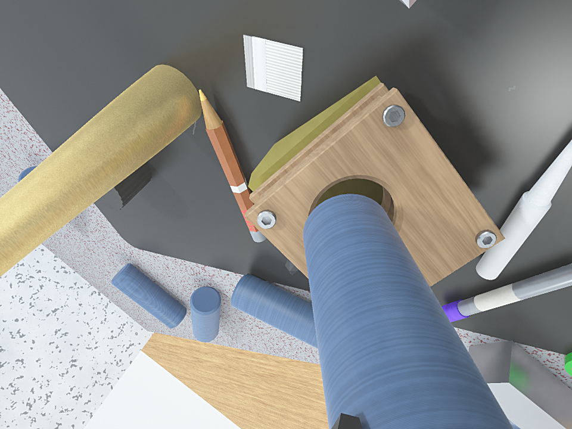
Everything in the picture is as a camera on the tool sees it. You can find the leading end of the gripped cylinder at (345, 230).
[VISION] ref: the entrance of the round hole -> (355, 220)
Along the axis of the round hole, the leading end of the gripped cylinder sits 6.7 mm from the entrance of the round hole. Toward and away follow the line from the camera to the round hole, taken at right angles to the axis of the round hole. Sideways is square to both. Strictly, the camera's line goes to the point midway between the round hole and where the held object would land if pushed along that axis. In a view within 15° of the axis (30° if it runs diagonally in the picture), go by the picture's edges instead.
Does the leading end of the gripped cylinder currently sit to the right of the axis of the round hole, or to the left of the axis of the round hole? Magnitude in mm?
4.4 mm left
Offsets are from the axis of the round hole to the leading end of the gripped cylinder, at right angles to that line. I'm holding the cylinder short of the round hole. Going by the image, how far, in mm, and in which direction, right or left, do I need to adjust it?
4.4 mm, right
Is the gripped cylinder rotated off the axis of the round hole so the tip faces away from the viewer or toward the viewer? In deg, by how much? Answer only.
3 degrees toward
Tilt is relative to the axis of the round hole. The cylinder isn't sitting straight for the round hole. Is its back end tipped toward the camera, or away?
Away
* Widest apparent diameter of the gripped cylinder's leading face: 75 px
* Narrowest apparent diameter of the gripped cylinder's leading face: 63 px
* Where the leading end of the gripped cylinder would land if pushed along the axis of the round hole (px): (342, 221)
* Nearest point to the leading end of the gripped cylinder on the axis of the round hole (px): (358, 228)
